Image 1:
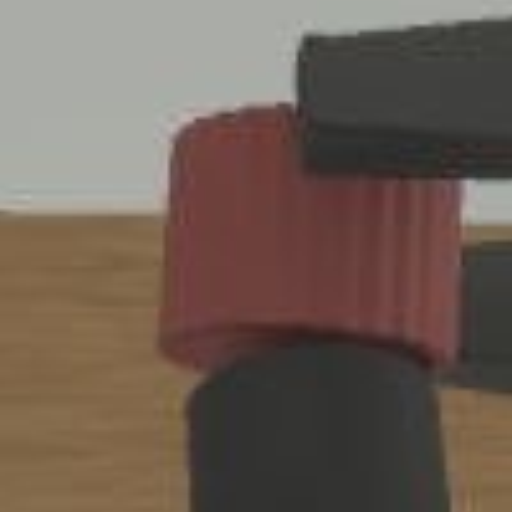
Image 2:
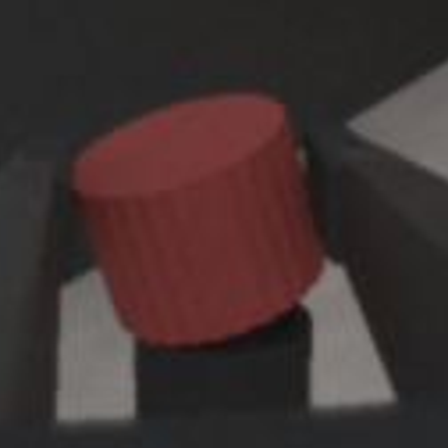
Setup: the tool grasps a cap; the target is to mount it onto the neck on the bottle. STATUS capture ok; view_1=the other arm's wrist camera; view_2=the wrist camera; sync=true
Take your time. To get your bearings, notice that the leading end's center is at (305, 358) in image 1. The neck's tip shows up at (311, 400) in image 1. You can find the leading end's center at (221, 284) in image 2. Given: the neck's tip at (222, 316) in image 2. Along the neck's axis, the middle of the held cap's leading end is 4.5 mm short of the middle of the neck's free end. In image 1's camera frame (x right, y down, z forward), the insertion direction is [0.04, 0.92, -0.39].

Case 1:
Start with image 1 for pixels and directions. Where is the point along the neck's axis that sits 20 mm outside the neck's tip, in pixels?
(296, 222)
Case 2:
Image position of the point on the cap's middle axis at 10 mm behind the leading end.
(311, 259)
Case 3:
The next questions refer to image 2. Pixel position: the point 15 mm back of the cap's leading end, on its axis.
(188, 184)
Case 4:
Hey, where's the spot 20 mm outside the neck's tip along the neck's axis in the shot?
(219, 171)
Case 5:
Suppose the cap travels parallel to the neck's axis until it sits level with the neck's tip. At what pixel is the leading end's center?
(221, 315)
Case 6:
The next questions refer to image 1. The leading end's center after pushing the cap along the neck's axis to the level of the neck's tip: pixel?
(309, 400)
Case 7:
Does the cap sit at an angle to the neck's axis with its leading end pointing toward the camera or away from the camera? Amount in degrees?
15° away
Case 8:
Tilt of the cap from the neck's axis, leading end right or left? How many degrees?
8° left
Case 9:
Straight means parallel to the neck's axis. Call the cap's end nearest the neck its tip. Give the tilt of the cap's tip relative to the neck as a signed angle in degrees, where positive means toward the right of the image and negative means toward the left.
-8°
